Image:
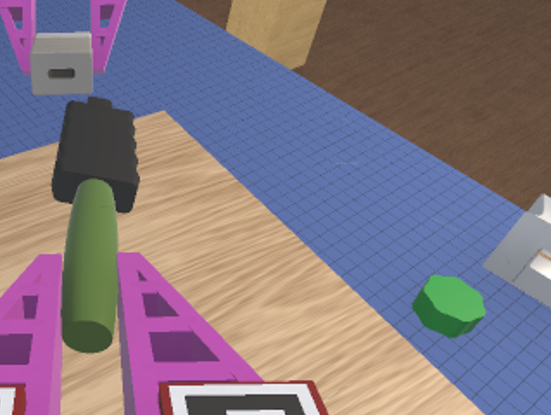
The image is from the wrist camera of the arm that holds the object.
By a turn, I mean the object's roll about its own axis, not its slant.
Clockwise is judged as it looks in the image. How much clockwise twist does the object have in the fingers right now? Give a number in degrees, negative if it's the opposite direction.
12
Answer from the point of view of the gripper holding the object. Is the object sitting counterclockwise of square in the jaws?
No
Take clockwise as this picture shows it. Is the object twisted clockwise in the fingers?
Yes
